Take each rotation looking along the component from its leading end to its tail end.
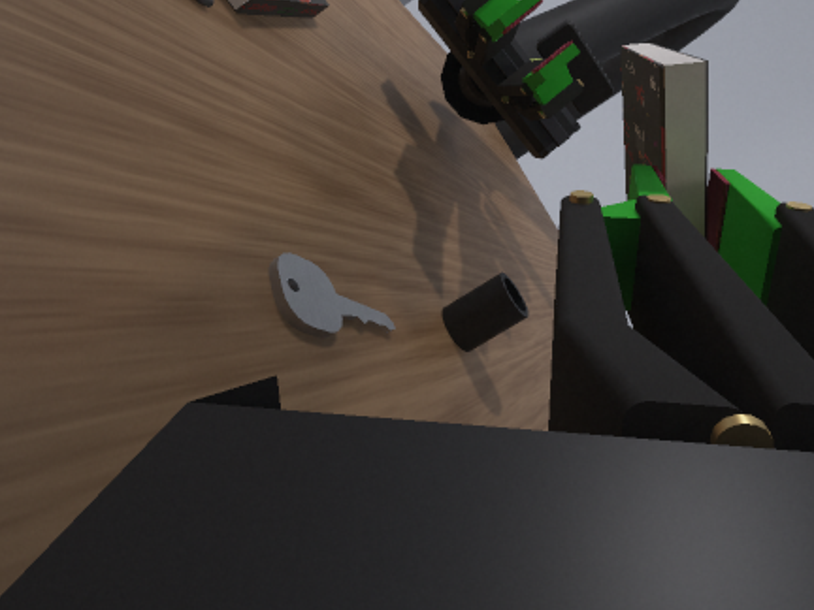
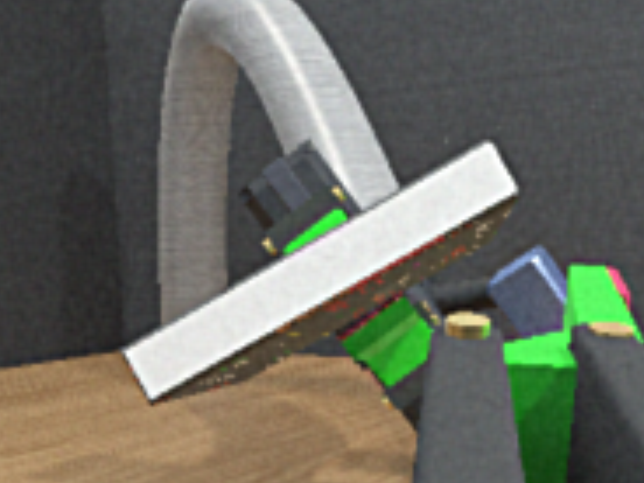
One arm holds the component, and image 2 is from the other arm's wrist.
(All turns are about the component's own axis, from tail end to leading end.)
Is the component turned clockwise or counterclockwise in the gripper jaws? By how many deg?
clockwise, 8°

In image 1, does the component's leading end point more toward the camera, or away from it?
away

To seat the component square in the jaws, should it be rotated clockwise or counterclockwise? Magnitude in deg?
counterclockwise, 8°
